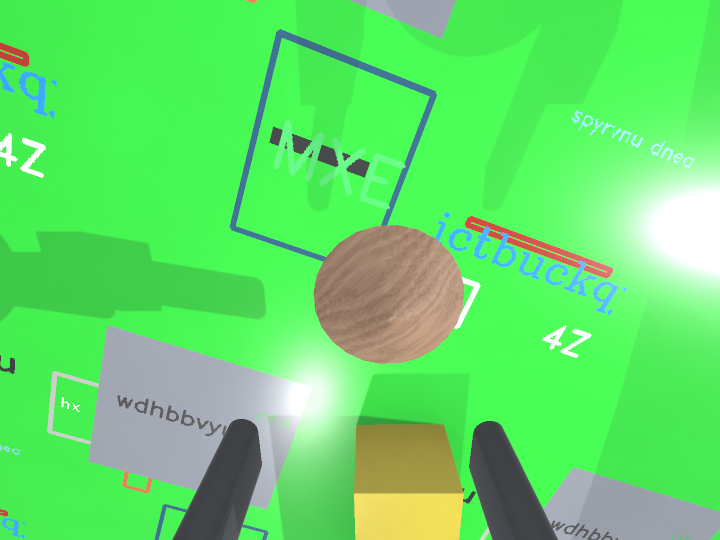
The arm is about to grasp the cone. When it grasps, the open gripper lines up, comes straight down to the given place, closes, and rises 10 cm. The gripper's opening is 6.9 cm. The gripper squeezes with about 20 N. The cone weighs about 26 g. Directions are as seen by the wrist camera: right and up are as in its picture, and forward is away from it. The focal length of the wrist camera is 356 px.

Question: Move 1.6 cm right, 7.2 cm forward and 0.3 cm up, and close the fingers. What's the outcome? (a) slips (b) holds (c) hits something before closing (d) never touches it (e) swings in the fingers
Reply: d

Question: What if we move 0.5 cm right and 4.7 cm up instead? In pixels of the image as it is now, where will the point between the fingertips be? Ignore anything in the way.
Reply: [379, 301]

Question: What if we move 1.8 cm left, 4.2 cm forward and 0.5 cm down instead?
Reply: [324, 411]

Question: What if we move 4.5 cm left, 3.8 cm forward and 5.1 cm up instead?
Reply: [261, 285]

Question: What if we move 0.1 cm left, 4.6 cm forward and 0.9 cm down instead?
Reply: [362, 416]
